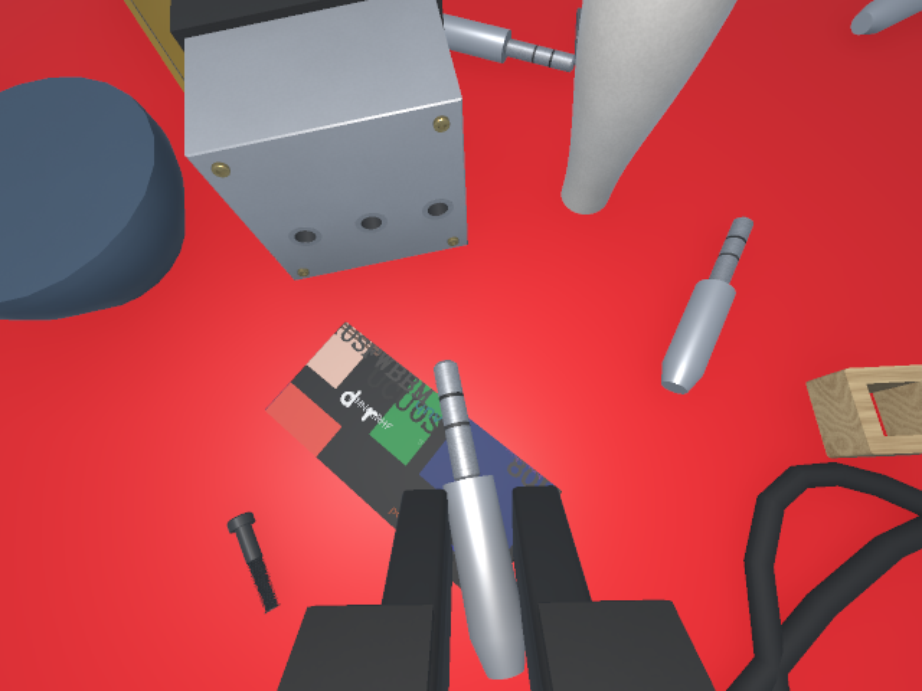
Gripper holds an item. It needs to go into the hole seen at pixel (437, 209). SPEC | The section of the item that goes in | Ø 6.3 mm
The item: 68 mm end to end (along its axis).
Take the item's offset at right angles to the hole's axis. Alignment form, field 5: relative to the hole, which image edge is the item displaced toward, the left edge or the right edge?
Left edge
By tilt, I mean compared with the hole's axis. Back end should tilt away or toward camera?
away
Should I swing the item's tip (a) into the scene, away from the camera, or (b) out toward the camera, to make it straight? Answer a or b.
b
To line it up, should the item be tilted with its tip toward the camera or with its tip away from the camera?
Tilt it 3.0° with its tip toward the camera.
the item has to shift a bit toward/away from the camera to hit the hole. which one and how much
away, 8.9 mm
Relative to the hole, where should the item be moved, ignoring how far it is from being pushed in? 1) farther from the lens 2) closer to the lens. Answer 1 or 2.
1
